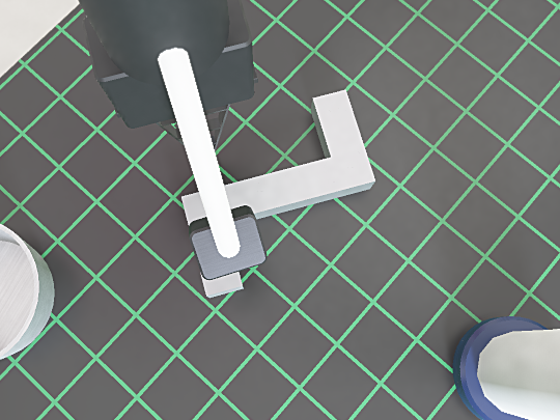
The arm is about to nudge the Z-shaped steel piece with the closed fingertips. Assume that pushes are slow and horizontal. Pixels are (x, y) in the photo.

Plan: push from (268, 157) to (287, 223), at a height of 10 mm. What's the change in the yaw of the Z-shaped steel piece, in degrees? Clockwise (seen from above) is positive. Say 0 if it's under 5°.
0
